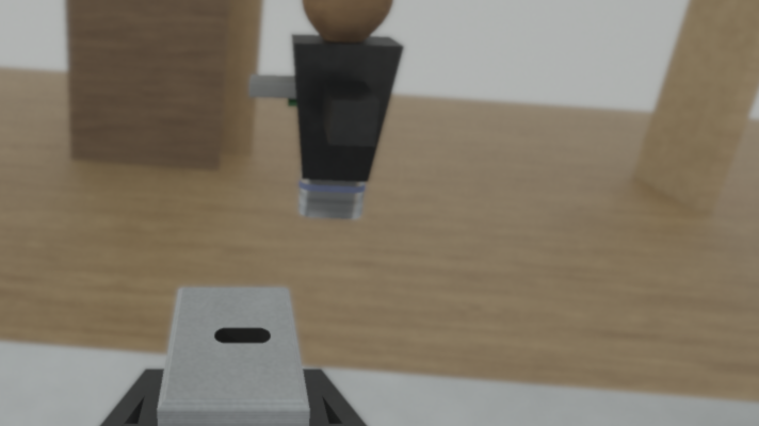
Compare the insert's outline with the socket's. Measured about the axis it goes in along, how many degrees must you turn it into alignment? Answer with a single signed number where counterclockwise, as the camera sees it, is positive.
+5 degrees
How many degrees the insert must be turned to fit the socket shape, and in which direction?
5° counterclockwise
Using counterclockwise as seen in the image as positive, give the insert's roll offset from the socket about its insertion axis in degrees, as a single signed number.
-5
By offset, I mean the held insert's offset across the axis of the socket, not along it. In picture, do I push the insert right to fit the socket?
No
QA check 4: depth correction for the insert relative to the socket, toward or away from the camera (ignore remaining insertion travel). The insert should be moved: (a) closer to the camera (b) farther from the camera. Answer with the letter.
b
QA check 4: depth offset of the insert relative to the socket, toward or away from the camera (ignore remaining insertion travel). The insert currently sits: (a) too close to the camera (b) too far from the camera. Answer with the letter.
a
